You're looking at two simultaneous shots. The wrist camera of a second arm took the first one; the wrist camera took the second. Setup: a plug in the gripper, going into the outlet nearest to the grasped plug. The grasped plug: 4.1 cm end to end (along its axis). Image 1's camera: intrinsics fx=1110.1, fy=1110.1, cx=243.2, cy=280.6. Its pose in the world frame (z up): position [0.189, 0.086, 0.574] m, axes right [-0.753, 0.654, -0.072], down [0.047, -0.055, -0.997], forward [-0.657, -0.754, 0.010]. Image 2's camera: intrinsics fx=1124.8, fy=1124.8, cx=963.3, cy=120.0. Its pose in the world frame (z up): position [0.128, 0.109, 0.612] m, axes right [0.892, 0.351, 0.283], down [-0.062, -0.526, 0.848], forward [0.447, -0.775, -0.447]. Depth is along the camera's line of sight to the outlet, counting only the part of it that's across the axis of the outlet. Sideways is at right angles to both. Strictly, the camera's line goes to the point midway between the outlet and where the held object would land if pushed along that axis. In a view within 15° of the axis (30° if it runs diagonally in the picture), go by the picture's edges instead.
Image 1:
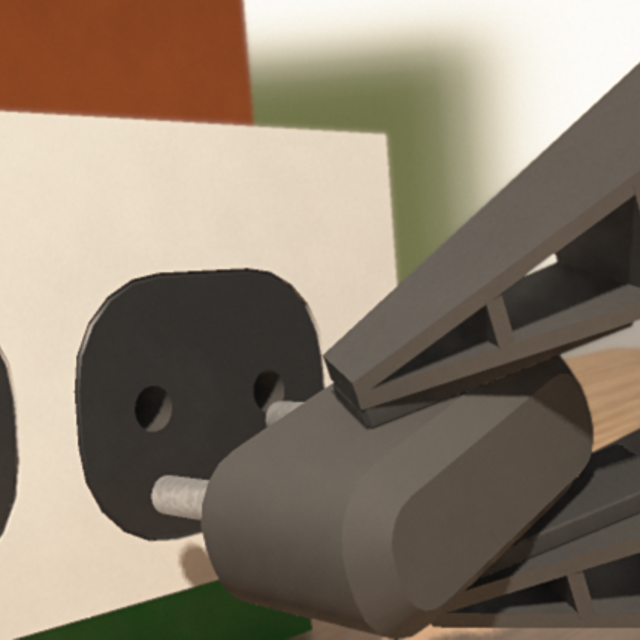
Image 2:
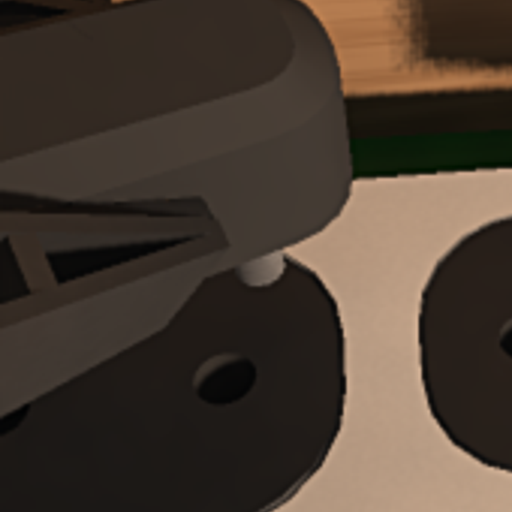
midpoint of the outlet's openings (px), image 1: (213, 399)
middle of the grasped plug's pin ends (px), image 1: (222, 454)
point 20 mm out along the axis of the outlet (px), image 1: (325, 403)
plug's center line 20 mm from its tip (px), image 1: (342, 466)
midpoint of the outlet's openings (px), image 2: (113, 394)
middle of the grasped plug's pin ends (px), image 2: (156, 308)
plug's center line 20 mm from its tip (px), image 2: (111, 216)
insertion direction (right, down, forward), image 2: [-0.35, 0.53, 0.77]
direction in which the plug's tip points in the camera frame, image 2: [-0.36, 0.53, 0.77]
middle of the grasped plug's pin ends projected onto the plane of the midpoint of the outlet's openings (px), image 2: (169, 332)
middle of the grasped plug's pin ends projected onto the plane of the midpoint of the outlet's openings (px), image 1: (189, 451)
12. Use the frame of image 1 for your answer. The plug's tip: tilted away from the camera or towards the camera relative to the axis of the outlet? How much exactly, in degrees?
0.5° away
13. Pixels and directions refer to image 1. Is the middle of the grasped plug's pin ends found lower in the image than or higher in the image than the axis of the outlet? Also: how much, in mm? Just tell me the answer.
6.7 mm lower
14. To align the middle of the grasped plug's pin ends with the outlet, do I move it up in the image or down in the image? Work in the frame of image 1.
up
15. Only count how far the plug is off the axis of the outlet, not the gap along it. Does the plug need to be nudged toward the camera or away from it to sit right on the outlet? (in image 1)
Away from it
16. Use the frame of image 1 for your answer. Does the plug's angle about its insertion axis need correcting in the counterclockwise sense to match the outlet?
No.
